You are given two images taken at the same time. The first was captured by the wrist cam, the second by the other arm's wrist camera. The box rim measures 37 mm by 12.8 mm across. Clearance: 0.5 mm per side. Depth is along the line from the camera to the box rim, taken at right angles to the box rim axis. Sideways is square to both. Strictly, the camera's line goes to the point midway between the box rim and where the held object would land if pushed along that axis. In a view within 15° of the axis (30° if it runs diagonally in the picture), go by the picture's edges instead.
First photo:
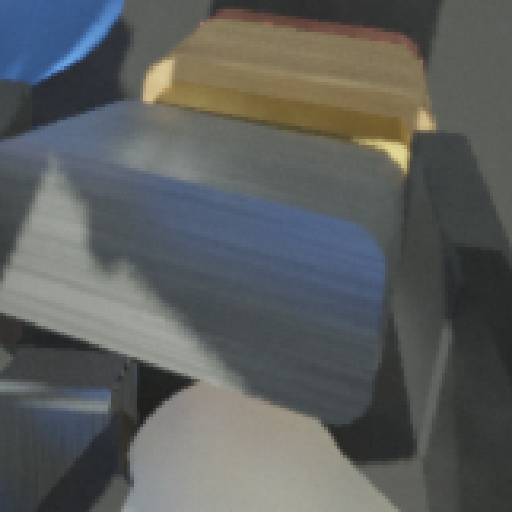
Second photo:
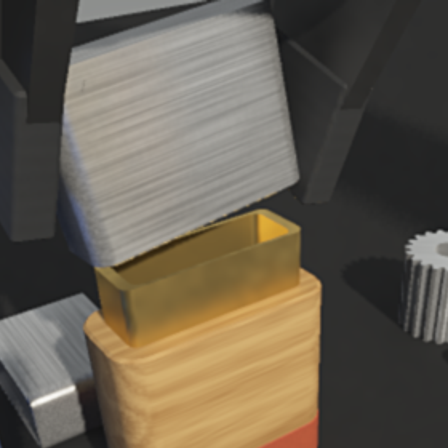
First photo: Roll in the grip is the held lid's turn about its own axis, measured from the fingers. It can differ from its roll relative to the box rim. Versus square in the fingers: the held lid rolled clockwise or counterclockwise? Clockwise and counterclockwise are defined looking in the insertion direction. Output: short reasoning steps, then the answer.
Across its leading end, its midline runs from (104, 153) to (403, 226)
Square in the fingers, that would run from (103, 157) to (404, 221)
So it's rolled about 2° clockwise
Answer: Clockwise
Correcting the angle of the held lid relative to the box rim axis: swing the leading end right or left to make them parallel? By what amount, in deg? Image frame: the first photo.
8° left
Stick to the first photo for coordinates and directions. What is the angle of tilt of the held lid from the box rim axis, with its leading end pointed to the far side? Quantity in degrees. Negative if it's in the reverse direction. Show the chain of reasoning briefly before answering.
Leading end at (243, 187)
20 mm back along its center line: (189, 237)
If it were straight, that would be at (207, 267)
The difference has a component of 16.6 px to the near side
At about 9.44 px/mm, that's 16.6 / 9.44 = 1.8 mm
Its tail end leans asin(1.8 / 20) = 5° that way, so its leading end points to the far side
Answer: 5
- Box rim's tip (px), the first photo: (268, 168)
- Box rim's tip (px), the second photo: (200, 246)
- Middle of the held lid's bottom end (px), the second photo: (186, 213)
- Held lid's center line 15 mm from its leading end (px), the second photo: (163, 125)
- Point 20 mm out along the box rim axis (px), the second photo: (190, 133)
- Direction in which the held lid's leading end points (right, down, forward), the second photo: [0.22, 0.81, 0.55]
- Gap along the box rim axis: 6.9 mm
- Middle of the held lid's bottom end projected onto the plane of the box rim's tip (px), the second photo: (190, 250)
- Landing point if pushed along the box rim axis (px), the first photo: (253, 166)
